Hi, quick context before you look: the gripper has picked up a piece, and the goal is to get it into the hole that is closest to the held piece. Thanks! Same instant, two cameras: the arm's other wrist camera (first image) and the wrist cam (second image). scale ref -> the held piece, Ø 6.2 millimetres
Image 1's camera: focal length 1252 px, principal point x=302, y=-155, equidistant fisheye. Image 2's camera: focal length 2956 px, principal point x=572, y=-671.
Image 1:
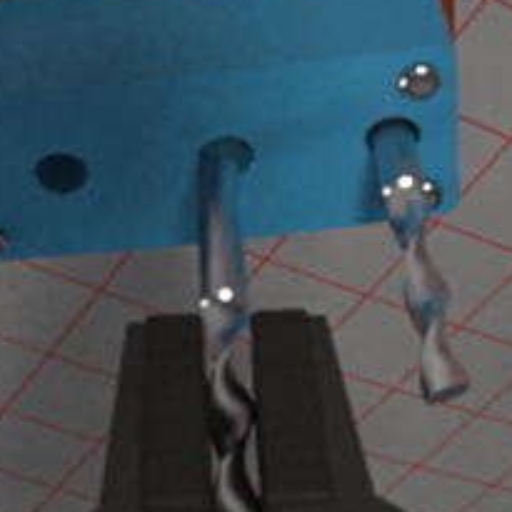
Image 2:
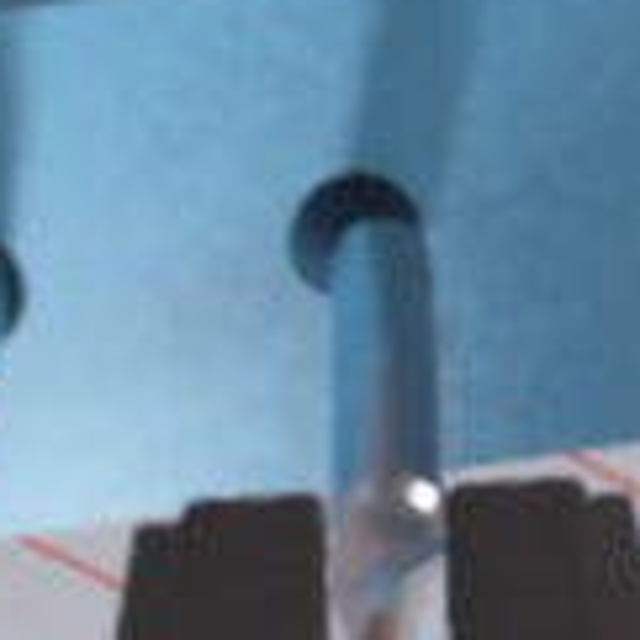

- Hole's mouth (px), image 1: x=226, y=158
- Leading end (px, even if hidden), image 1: x=216, y=170
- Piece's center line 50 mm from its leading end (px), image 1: x=232, y=441
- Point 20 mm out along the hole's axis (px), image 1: x=232, y=256
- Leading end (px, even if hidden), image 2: x=381, y=260
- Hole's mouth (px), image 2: x=356, y=237
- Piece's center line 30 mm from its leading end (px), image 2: x=389, y=553
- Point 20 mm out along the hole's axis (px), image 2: x=358, y=397
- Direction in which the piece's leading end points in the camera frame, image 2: [-0.08, -0.19, 0.98]
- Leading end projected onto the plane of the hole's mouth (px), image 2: x=380, y=239
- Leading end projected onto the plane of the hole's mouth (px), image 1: x=216, y=157
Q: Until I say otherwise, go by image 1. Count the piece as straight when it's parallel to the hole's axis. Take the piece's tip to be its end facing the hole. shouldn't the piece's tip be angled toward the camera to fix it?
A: yes
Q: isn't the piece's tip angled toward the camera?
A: no
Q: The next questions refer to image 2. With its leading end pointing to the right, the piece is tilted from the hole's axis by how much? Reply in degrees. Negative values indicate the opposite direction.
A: 0
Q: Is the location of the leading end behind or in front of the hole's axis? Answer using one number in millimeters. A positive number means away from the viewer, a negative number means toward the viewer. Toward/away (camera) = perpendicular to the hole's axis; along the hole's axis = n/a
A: 0.2
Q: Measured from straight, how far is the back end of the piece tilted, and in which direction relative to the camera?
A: 3°, away from the camera
